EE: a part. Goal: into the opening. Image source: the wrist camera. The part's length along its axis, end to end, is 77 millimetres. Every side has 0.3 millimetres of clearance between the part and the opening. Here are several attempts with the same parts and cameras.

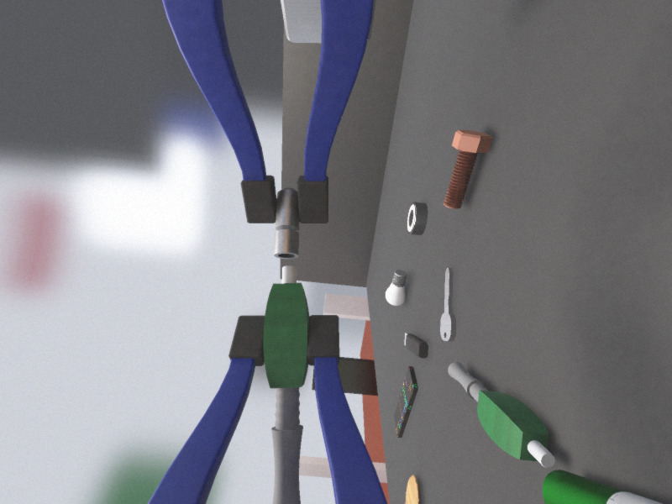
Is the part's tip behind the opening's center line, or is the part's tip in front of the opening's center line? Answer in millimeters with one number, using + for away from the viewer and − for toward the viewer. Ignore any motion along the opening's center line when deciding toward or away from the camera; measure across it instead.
9.8

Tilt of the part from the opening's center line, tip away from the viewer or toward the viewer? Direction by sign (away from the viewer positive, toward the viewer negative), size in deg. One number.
3

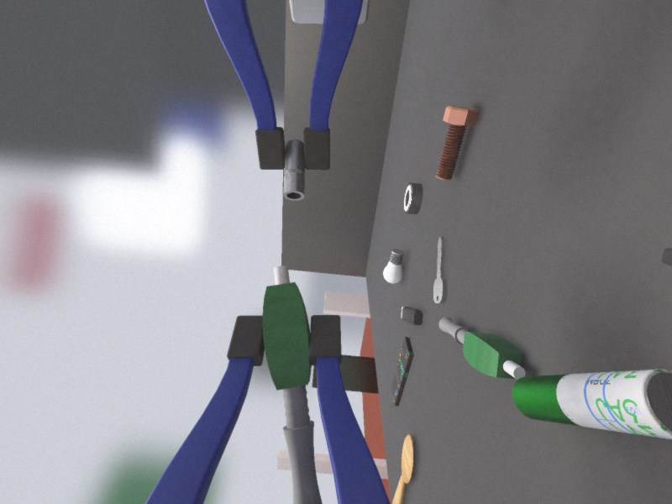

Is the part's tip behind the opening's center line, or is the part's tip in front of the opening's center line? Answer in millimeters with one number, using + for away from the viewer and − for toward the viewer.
0.0

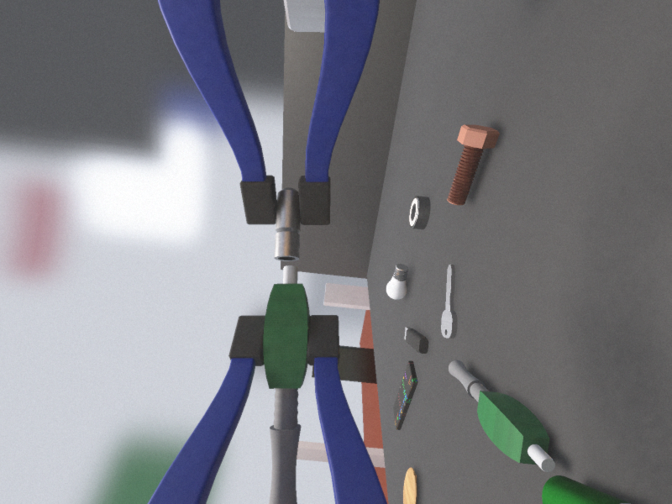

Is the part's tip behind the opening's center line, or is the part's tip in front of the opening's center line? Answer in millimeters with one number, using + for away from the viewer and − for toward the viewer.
11.0

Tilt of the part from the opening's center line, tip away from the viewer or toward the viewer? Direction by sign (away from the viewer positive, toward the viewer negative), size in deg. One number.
3

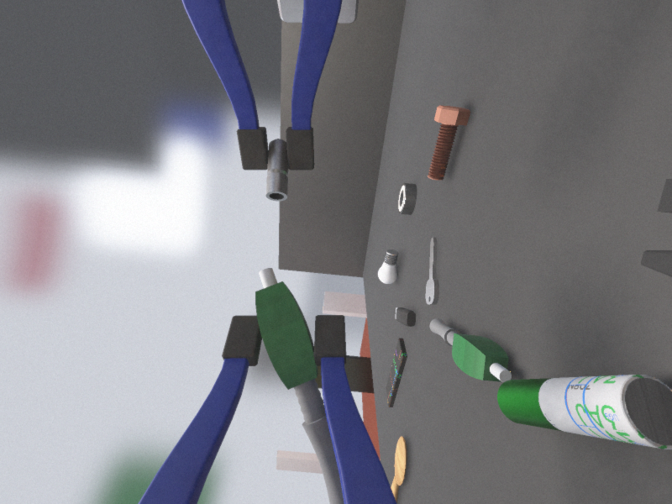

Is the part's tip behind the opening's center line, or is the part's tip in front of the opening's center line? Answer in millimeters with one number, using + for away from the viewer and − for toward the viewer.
1.0

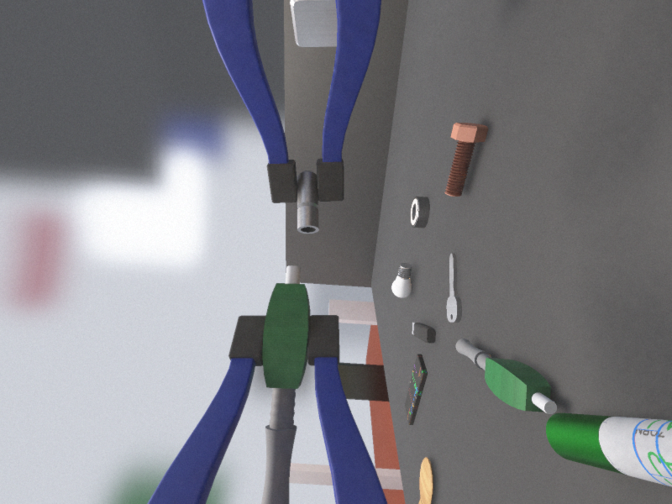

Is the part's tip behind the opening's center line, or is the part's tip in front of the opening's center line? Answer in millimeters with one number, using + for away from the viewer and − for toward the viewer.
0.7

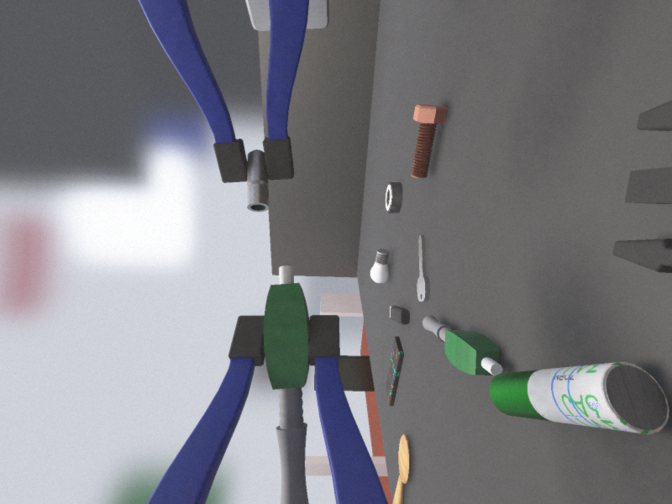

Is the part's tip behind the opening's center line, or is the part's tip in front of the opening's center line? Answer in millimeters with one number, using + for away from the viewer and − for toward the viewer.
-2.1

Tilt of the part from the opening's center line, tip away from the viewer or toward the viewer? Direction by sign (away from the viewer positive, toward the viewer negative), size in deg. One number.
0

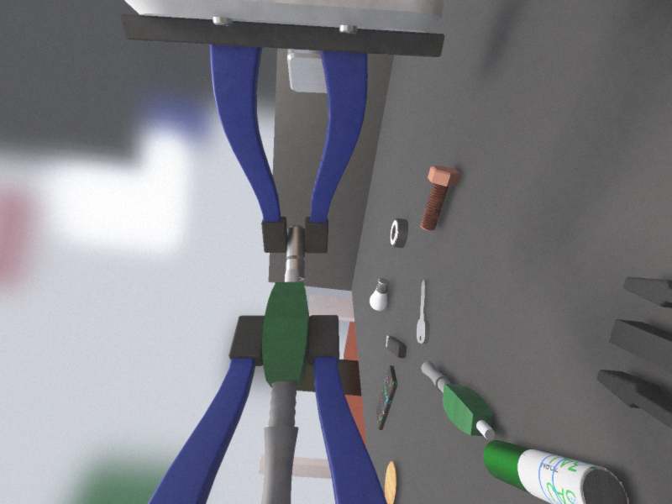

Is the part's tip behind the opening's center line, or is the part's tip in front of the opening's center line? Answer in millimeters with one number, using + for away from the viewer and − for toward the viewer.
-17.1

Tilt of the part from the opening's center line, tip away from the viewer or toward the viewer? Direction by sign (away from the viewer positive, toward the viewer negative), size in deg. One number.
18

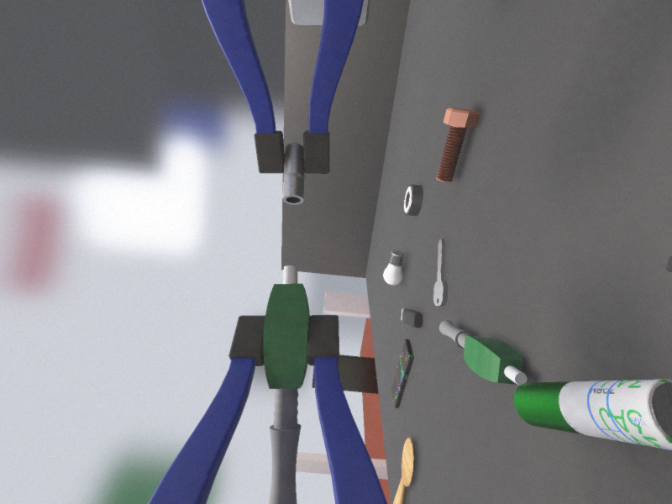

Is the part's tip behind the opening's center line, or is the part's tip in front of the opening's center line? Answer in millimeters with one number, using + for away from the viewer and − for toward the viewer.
0.0

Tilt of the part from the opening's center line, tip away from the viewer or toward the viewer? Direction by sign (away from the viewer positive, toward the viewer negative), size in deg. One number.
0
